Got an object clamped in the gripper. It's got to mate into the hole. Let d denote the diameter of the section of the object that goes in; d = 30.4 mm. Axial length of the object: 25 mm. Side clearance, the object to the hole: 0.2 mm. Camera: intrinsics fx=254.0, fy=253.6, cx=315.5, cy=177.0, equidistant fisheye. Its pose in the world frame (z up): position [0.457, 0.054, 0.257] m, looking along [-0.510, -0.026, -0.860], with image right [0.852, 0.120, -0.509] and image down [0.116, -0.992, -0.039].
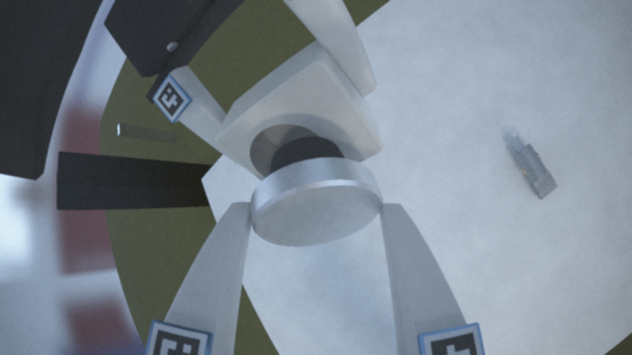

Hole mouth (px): [288, 157]
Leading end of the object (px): [306, 161]
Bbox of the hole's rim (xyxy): [249, 124, 328, 184]
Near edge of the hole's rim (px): [291, 124]
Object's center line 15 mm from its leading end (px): [313, 195]
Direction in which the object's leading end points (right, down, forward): [-0.19, -0.80, 0.58]
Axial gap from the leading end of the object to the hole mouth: 3.5 mm
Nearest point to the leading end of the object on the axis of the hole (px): [287, 163]
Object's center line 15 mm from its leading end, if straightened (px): [304, 191]
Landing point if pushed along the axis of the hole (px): [306, 155]

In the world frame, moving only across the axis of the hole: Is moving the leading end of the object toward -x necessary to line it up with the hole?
Yes

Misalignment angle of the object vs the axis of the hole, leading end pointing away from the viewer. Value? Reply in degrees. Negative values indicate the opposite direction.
-7.9

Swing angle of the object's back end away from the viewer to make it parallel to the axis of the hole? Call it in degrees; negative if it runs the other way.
-7.9

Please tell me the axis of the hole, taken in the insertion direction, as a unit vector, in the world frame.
[-0.44, 0.68, -0.59]

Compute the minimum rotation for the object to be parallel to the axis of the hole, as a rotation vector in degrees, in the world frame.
[-11, -9, -3]

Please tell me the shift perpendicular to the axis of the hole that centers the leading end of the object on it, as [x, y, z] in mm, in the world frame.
[-6.2, -1.4, 3.0]

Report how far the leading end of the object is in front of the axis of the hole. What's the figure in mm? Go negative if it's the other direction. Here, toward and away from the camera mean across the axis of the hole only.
1.7
